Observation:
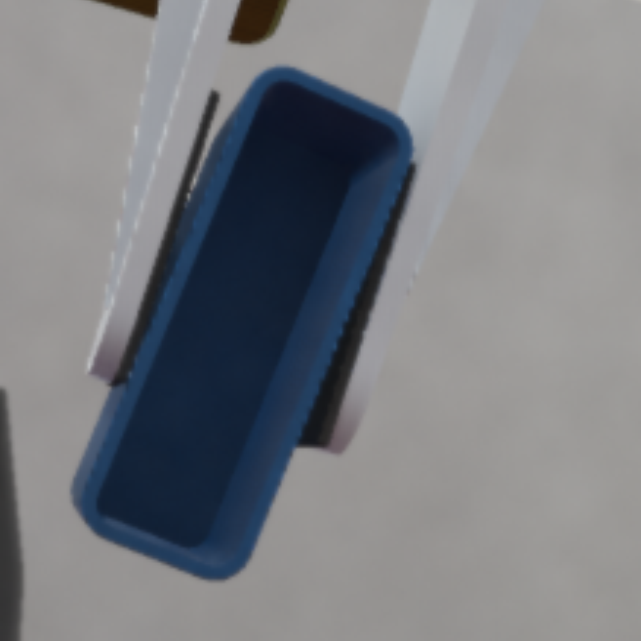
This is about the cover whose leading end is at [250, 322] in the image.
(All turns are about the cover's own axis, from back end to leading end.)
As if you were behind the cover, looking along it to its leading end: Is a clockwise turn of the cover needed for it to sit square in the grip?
yes
